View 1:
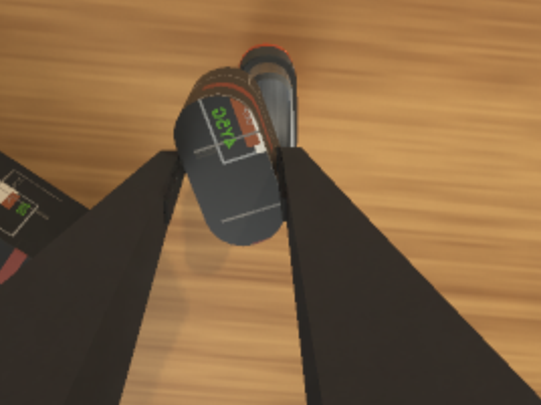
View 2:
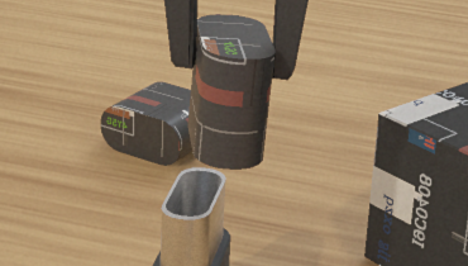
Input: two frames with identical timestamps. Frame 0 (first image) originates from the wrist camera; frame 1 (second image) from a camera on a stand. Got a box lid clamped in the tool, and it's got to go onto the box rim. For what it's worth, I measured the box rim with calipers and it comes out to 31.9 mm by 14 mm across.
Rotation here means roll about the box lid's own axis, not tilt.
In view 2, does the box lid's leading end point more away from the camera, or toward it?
Away
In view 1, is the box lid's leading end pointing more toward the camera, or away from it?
Away
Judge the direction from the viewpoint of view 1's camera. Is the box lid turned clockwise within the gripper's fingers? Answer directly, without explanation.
No
